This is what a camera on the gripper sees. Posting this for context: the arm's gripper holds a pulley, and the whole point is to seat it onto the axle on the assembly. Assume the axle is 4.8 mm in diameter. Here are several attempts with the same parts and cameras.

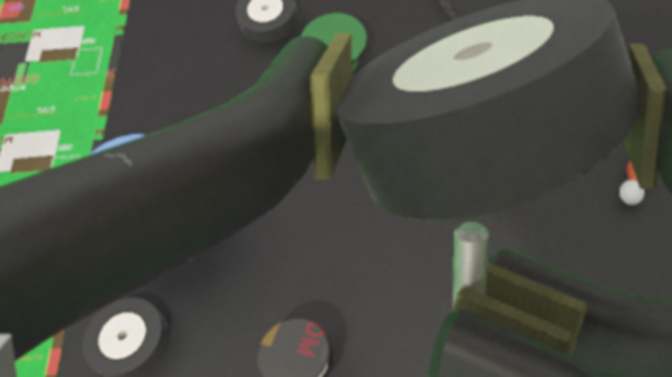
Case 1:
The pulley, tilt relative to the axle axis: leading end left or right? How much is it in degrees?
right, 21°

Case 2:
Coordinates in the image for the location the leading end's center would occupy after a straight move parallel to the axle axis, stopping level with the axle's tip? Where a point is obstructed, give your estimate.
[502, 224]

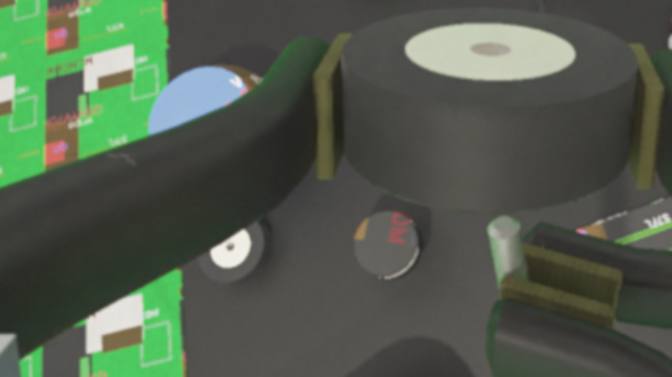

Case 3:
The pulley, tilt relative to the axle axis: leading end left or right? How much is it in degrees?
left, 11°

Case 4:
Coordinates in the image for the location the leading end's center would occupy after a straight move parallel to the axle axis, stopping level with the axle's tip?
[503, 233]

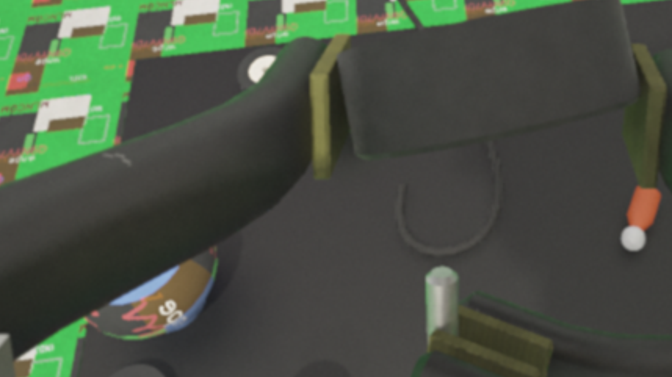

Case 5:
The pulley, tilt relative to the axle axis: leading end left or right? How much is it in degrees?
right, 11°

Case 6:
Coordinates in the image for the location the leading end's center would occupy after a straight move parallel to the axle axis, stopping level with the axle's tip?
[500, 298]

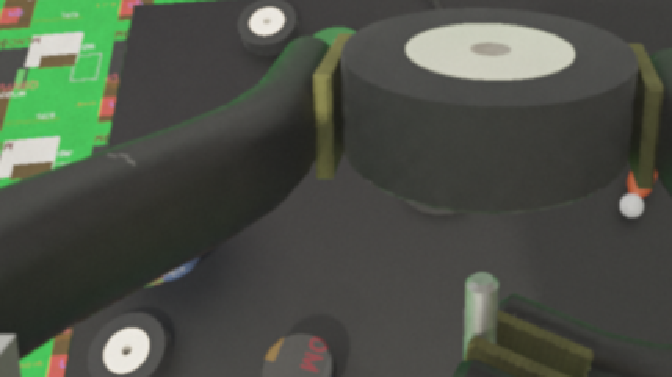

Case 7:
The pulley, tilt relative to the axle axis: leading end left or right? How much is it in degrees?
0°

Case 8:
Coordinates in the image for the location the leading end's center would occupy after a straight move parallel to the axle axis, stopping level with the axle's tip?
[482, 278]

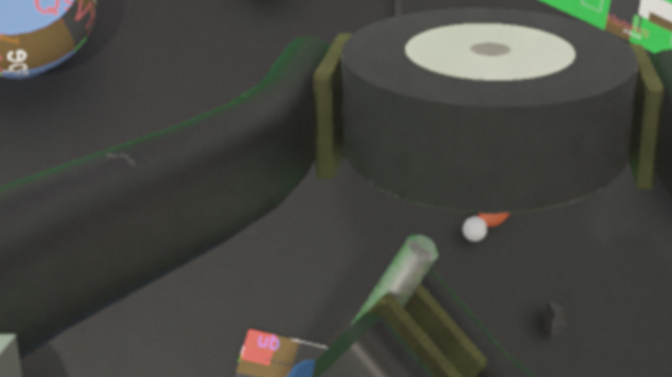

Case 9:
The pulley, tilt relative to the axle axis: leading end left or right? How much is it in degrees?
right, 29°

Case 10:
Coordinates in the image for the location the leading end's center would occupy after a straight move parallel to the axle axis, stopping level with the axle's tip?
[429, 231]

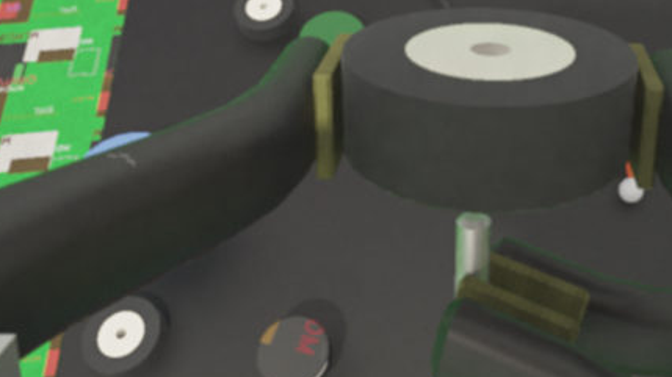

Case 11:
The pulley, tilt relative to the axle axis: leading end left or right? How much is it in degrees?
0°

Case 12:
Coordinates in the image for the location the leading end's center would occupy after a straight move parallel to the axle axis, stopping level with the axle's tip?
[484, 212]

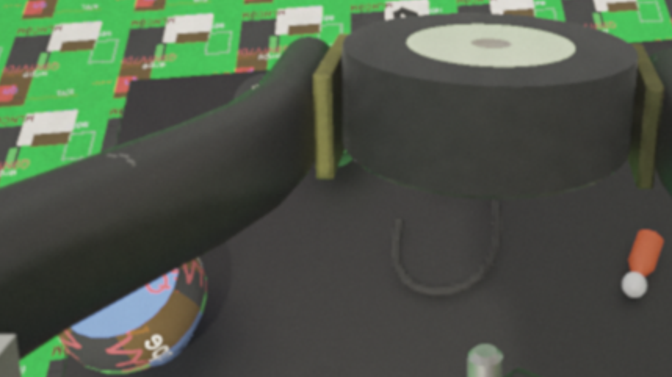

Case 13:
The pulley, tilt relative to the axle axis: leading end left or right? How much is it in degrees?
0°

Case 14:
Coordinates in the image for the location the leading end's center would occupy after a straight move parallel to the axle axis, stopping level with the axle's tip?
[480, 333]

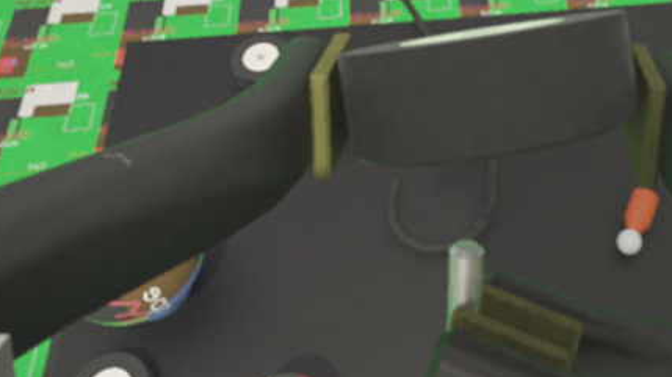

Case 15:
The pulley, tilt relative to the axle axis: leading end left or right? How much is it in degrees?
right, 11°

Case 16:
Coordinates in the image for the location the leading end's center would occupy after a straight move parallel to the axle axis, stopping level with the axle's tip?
[493, 246]
